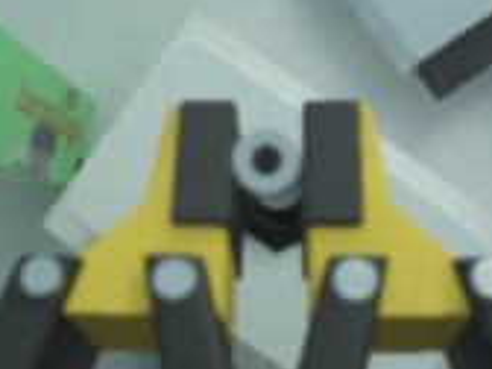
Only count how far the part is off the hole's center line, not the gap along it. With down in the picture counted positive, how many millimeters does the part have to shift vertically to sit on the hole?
1.2 mm
